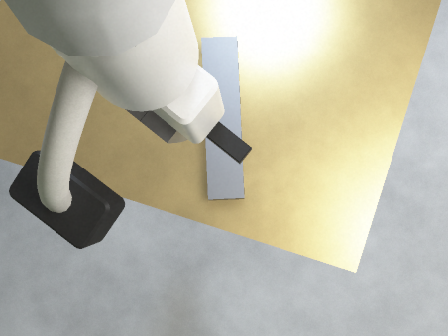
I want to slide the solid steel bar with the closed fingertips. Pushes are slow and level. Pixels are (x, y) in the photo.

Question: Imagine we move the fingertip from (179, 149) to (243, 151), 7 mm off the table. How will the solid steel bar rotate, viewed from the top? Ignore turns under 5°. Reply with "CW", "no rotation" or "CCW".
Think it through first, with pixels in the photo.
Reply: In the photo, it goes mostly right.
The center of mass is at (223, 118).
The push's line passes below the center of mass.
Pushing right, below the center of mass, turns it counterclockwise.
Answer: CCW
